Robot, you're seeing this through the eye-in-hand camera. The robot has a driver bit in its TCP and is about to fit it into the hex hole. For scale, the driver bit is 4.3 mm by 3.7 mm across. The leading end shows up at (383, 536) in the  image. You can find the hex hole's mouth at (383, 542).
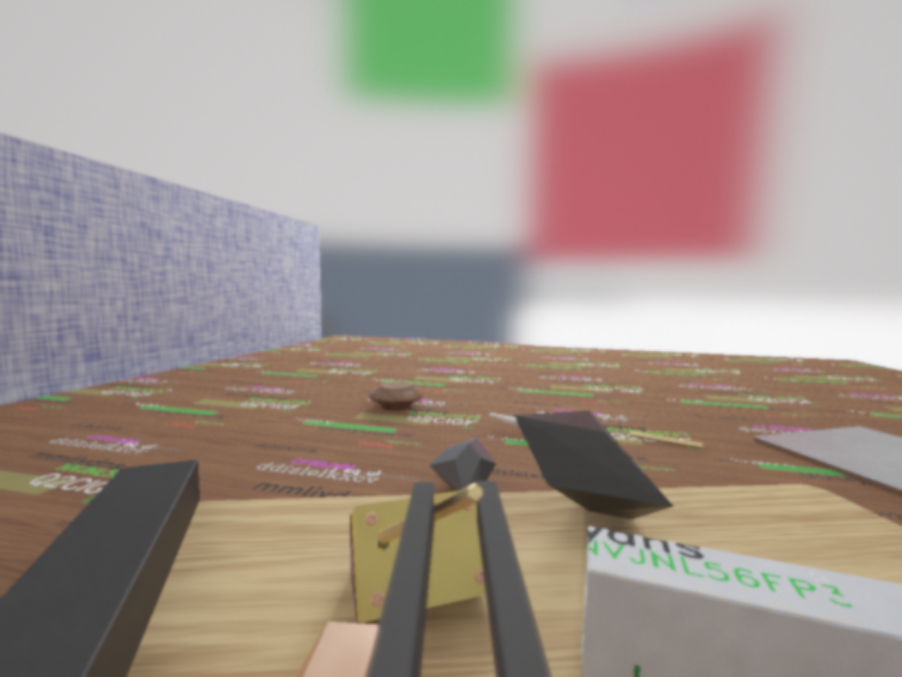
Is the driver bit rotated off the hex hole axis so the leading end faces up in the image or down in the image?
Down
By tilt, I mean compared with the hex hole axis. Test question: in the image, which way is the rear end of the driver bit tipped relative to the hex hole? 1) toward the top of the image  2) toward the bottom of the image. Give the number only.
1
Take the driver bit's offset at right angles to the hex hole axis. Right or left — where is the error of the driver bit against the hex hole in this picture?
Left
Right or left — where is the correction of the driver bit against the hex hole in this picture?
Right
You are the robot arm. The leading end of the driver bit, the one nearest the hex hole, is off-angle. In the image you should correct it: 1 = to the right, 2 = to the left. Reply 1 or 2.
1
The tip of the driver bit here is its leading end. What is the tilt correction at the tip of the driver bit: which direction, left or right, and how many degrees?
Right, 15.9°
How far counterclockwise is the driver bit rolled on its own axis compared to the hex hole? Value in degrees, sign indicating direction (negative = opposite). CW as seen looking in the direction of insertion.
-9.2
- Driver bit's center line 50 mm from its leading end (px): (471, 495)
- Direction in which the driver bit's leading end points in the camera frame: [-0.51, 0.51, 0.69]
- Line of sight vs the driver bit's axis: 24.7°
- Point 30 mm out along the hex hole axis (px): (396, 530)
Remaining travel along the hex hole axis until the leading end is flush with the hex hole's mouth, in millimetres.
Unclear when looking along the axis: probably 6 to 24 mm. A side view would settle it.
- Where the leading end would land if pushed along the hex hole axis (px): (375, 544)
